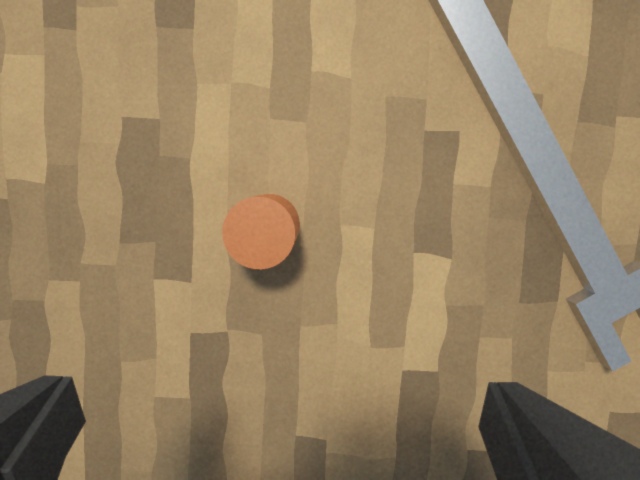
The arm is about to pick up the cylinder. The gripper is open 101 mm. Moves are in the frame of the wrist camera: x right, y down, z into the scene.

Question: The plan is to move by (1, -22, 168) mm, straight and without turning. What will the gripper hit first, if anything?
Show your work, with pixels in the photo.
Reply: Path of the gripper's tip: (280, 401) to (305, 270)
Height above the table: 162 mm to -8 mm
After 161 mm, a finger hits the table at (390, 285).
Answer: The table

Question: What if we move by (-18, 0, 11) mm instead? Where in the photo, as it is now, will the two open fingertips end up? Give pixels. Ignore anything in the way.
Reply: (35, 384) and (402, 389)

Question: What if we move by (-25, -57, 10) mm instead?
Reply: (8, 176) and (378, 180)

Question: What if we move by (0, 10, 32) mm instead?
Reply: (130, 395) and (448, 399)

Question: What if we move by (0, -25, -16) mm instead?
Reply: (42, 310) and (508, 316)
